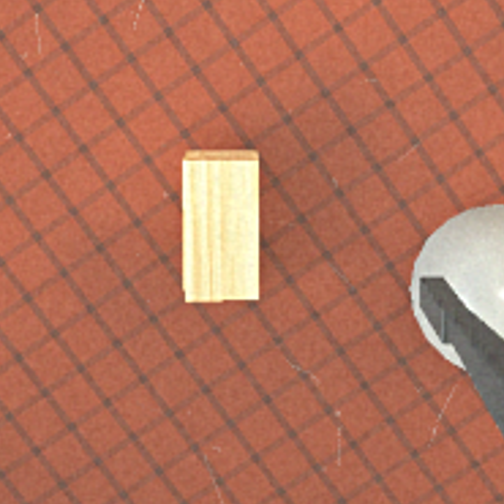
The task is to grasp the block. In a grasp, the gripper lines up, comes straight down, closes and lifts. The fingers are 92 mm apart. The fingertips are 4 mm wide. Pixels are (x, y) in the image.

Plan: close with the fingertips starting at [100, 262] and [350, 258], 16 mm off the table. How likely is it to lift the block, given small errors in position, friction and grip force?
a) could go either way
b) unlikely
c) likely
a
